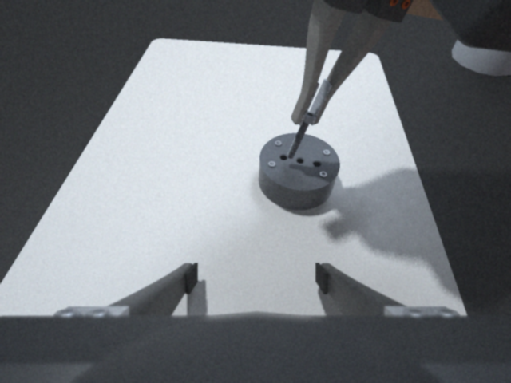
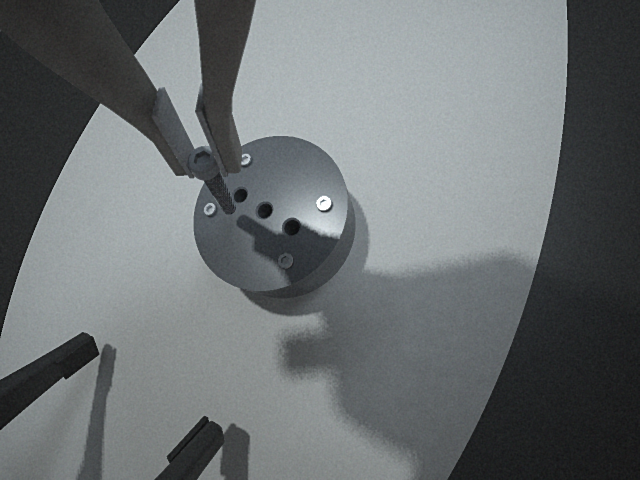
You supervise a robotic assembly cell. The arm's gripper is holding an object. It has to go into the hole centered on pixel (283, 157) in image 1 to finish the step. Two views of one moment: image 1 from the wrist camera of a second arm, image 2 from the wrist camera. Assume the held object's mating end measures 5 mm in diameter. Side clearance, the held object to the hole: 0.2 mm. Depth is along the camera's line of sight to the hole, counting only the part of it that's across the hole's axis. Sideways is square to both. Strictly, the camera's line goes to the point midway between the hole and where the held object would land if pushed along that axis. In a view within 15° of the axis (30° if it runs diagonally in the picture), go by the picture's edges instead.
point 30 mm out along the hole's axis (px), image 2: [197, 155]
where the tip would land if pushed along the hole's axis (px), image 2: [238, 215]
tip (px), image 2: [229, 208]
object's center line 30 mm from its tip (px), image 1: [307, 120]
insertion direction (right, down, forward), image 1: [-0.03, 0.63, 0.78]
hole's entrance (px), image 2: [239, 195]
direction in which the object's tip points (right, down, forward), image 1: [-0.28, 0.67, 0.69]
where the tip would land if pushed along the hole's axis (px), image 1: [288, 164]
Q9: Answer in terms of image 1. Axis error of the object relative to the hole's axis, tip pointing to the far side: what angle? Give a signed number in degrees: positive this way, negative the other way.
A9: -7
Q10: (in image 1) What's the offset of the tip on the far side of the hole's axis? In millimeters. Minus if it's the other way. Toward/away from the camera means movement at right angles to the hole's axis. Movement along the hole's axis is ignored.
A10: -7
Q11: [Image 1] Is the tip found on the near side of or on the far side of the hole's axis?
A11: near side
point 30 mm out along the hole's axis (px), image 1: [288, 123]
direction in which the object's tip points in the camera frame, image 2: [-0.05, 0.26, 0.96]
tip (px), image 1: [289, 156]
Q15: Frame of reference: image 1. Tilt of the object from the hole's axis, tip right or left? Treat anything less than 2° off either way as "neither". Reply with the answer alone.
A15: left
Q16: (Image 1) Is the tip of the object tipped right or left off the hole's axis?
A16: left
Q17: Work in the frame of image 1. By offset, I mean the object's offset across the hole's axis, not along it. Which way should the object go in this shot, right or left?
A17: It should go left.
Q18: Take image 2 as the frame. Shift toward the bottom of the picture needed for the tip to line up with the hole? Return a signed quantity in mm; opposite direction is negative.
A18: -6
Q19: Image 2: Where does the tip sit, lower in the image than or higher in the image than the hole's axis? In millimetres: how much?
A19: lower, 6 mm
